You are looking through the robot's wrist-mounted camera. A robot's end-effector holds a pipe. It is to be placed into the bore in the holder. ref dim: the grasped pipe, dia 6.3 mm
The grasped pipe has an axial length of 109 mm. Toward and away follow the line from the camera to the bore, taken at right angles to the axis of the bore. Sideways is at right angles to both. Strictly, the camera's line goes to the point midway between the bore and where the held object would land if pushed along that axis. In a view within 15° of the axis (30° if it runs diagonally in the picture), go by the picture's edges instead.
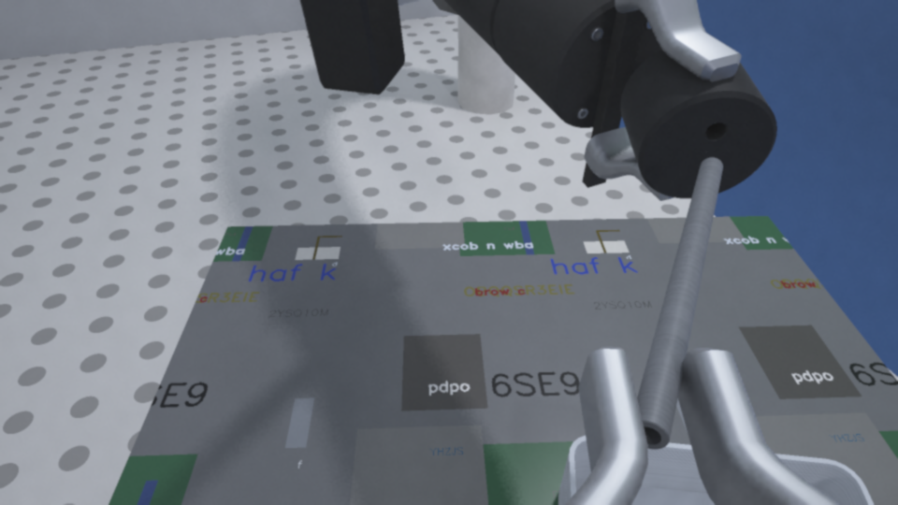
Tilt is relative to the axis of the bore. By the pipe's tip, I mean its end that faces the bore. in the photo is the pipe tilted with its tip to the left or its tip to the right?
right
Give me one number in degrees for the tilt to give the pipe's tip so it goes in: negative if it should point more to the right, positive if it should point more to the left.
+13°
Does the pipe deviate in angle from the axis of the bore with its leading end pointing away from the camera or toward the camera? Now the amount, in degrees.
24 degrees away
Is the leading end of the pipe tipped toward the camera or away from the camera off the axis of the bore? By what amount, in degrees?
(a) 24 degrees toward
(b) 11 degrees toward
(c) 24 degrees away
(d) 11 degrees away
c
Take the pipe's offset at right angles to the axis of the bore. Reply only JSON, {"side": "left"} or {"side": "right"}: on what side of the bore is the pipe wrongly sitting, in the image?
{"side": "left"}
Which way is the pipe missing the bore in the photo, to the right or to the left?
It's missing it to the left.
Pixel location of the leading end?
(711, 167)
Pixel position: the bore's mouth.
(716, 132)
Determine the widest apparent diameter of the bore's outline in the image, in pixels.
23
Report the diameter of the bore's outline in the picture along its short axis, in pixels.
15
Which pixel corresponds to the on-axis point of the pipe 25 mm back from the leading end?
(702, 203)
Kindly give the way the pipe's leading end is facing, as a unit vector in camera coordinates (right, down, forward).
[0.43, -0.51, 0.74]
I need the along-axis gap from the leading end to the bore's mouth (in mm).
17.8
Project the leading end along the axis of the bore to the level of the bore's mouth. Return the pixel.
(695, 133)
